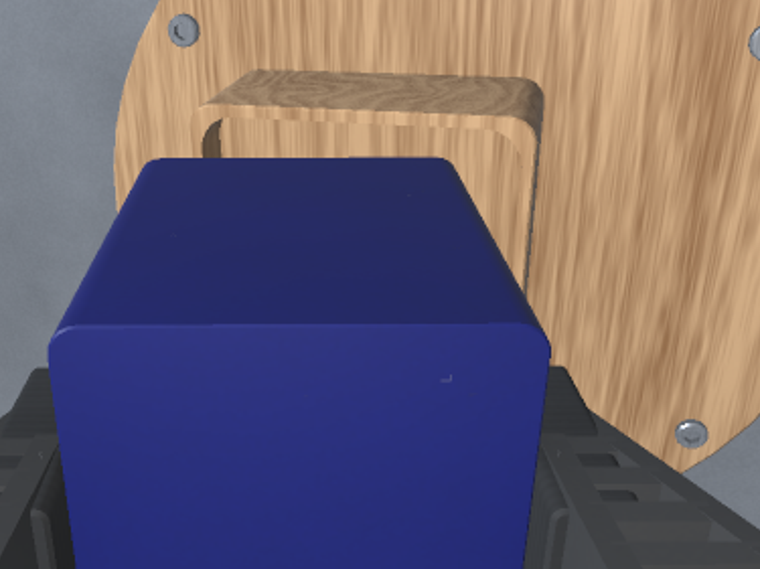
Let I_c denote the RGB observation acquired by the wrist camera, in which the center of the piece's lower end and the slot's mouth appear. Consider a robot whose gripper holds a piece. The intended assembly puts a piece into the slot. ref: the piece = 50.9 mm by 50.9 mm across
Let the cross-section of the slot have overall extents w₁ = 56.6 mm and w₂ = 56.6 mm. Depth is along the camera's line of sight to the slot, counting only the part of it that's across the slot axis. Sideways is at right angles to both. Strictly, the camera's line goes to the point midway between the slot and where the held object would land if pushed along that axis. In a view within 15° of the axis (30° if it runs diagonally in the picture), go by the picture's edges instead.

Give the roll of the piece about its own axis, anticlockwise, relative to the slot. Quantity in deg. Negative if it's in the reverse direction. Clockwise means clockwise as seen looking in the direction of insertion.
-1.4

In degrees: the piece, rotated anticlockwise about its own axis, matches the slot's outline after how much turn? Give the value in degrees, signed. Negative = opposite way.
1.4

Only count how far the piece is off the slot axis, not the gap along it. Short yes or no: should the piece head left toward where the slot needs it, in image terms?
No

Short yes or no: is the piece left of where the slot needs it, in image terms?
Yes

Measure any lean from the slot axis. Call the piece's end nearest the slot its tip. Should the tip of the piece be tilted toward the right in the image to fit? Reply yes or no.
yes

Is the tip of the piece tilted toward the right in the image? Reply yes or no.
no

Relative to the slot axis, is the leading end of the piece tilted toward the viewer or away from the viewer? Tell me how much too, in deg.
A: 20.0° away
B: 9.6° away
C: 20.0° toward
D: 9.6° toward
B

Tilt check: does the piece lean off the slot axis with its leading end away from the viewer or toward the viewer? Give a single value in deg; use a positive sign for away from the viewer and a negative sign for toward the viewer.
9.6

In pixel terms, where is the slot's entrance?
(354, 273)

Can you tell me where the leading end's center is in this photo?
(298, 302)

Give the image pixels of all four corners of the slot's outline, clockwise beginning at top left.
(198, 115), (524, 130), (500, 420), (221, 384)

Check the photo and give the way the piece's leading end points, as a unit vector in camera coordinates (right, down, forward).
[0.00, -0.42, 0.91]

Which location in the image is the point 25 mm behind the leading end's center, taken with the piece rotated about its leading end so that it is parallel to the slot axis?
(252, 377)

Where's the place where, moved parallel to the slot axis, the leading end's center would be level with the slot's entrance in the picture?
(322, 264)

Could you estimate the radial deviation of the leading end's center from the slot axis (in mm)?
6

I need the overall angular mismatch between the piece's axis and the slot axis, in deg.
16.3
